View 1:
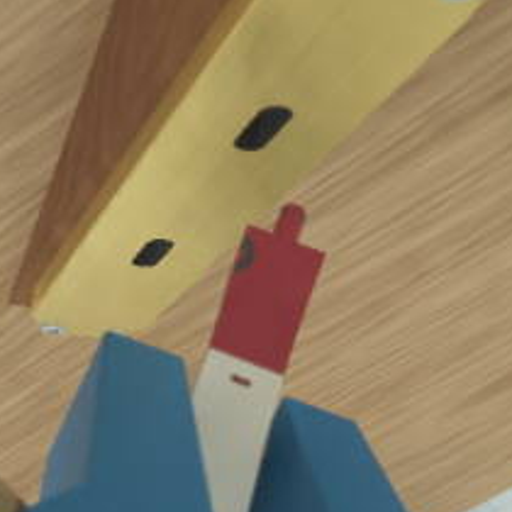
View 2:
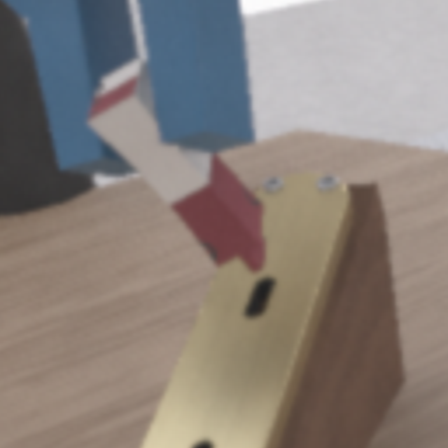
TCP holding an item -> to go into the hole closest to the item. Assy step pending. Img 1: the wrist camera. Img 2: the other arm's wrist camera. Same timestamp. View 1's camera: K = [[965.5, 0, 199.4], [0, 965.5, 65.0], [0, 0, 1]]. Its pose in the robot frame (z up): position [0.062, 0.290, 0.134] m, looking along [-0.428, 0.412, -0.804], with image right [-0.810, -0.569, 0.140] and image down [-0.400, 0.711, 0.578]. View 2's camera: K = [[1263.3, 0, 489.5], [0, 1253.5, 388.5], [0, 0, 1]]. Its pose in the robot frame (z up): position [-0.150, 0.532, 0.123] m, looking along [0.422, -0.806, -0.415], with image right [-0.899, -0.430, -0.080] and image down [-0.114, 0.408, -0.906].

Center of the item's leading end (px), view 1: (288, 224)
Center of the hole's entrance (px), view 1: (262, 129)
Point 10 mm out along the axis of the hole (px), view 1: (265, 199)
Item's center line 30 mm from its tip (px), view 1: (212, 458)
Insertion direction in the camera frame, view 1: [0.00, -0.83, 0.56]
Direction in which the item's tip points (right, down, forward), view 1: [0.32, -0.73, 0.60]
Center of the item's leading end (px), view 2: (259, 256)
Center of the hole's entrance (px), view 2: (260, 297)
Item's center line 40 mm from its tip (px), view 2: (121, 96)
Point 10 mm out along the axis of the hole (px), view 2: (245, 259)
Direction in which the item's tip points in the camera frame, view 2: [0.47, 0.62, 0.63]
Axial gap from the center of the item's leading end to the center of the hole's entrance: 12.1 mm
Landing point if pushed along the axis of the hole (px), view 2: (275, 302)
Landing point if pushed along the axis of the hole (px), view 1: (283, 139)

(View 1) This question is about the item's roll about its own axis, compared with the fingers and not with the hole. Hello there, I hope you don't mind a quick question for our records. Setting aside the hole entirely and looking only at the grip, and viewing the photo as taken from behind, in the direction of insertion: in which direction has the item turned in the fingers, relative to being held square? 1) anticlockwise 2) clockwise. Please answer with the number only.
1

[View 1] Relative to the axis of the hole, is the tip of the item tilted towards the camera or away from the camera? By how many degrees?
Away, 7°

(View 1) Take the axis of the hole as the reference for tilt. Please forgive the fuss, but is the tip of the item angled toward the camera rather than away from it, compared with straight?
No

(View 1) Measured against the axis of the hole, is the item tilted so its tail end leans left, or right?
Left

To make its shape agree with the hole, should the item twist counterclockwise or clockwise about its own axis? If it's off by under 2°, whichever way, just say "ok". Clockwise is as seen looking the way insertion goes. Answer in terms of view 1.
Clockwise

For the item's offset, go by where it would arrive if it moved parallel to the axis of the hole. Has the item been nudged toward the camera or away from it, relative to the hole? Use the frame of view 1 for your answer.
Away from it
